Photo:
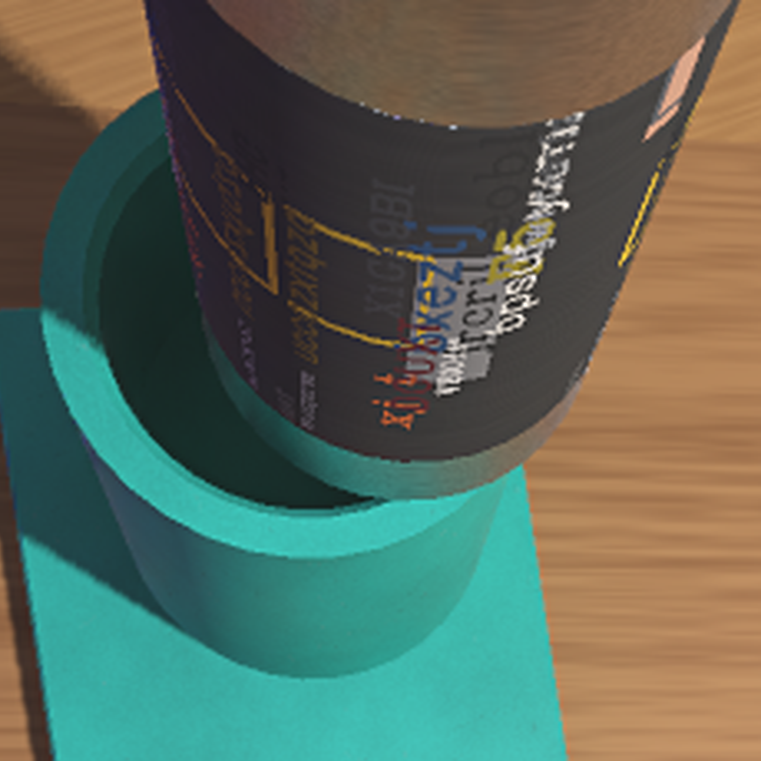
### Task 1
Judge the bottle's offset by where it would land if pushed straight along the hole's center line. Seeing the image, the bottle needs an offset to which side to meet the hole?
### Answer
The left

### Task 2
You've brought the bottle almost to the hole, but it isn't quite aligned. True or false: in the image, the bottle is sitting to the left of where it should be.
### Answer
False

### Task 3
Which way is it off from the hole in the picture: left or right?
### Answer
Right
